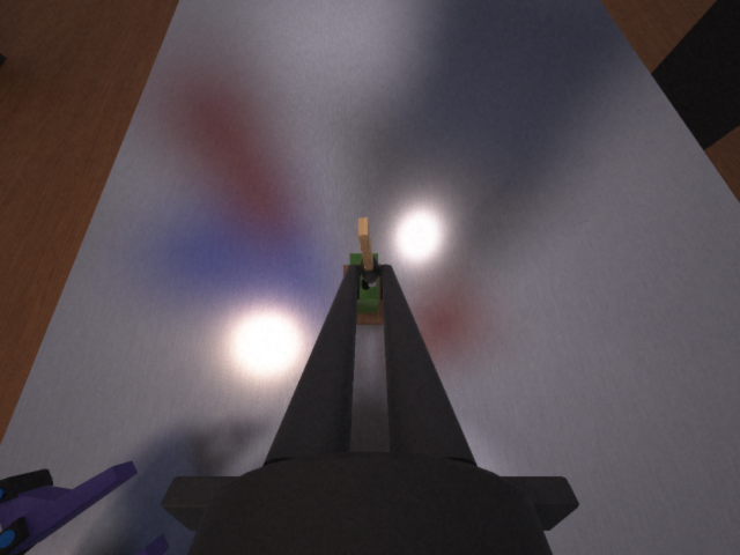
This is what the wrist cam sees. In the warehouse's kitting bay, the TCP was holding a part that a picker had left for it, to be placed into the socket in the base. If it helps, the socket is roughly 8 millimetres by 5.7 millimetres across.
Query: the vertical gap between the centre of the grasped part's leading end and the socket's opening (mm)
8.3 mm
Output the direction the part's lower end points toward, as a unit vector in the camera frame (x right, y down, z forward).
[0.08, 0.45, 0.89]
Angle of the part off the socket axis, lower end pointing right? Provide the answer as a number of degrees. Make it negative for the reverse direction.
4
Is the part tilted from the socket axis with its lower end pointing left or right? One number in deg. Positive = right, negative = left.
4
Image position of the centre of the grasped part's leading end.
(372, 282)
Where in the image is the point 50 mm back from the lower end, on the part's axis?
(364, 238)
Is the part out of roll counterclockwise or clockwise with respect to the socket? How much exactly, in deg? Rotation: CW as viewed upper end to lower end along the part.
Unclear from this view: somewhere between 12 degrees clockwise and 15 degrees counterclockwise. I'd look again from closer, or from another side.
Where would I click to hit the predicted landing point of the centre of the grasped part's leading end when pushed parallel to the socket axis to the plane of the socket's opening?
(371, 286)
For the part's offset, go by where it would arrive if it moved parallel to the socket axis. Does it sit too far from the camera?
No.
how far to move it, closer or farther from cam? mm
farther, 2.2 mm
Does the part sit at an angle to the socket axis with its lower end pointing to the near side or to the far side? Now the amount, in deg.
Near side, 5 degrees
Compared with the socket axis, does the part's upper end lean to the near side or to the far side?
Far side
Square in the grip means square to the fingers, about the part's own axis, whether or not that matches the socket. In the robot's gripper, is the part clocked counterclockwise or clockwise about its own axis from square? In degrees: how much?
Unclear from this view: probably between 22 degrees clockwise and 5 degrees counterclockwise. A closer look or another angle would help.
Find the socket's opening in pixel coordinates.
(365, 283)
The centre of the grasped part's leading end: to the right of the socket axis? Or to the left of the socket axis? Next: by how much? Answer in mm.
Right, 4.1 mm
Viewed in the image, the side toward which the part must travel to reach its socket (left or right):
Left
